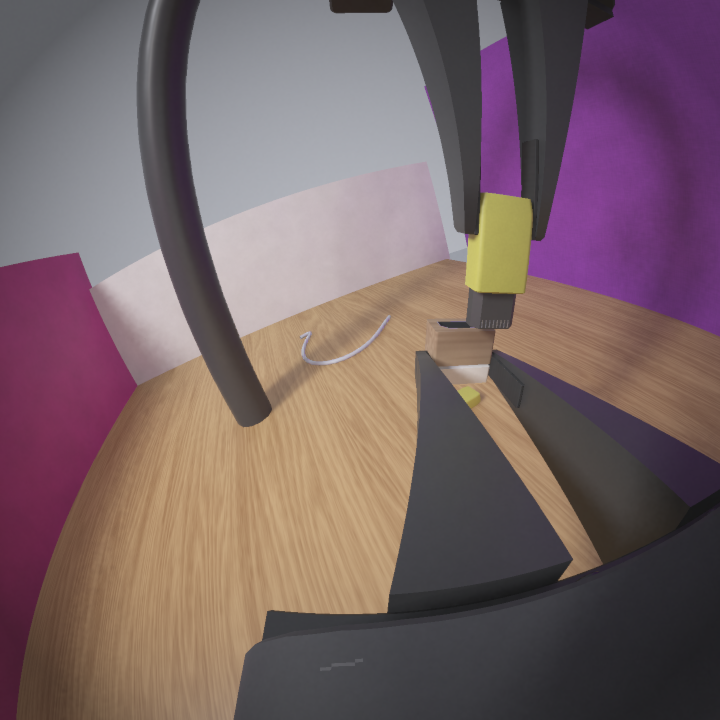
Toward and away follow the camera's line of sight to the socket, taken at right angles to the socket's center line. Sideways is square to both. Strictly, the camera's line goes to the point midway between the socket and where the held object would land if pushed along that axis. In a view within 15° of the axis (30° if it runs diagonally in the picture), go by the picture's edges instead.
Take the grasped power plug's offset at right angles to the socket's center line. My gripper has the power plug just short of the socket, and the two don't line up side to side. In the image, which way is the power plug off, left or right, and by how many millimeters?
Right, 12.9 mm
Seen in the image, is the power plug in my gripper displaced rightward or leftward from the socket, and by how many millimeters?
Rightward, 12.9 mm
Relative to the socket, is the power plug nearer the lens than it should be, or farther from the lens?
Nearer
